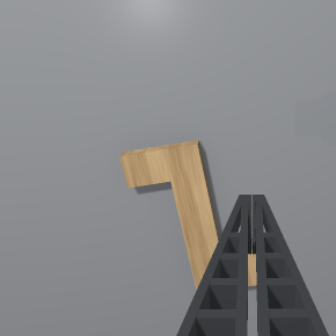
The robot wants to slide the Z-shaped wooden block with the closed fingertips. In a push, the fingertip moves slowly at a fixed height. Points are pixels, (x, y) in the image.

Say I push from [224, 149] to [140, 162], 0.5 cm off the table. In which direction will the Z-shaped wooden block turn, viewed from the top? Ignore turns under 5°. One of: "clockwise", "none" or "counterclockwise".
counterclockwise
